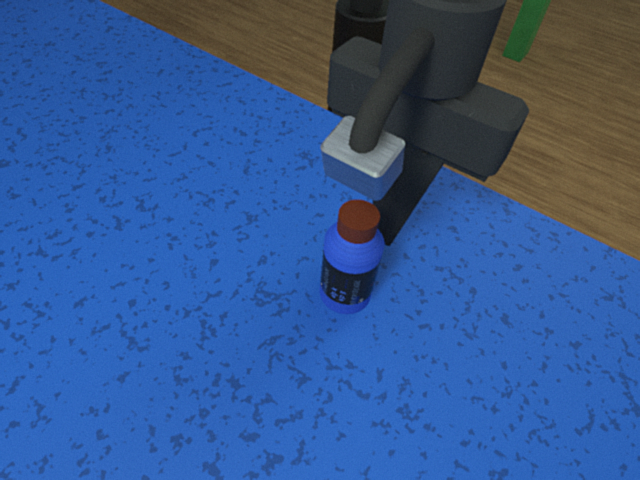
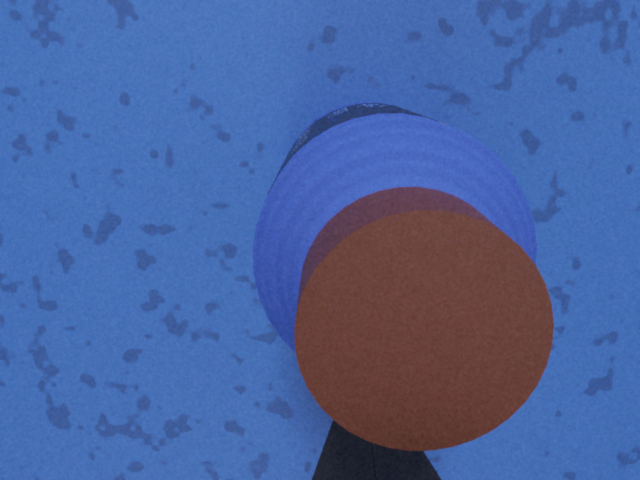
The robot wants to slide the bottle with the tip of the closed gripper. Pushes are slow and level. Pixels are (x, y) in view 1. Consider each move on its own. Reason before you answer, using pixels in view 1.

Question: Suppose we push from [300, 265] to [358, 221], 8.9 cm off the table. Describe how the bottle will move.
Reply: Center of mass: [350, 261]
The push is 8.9 cm up, and the edge of the base is 2.2 cm past the center of mass.
Tipping takes table friction over about 0.2, and most tables have more.
Answer: It starts to tip over.

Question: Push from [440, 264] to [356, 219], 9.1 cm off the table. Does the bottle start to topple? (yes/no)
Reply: Center of mass: [350, 261]
The push is 9.1 cm up, and the edge of the base is 2.2 cm past the center of mass.
Tipping takes table friction over about 0.2, and most tables have more.
Answer: yes
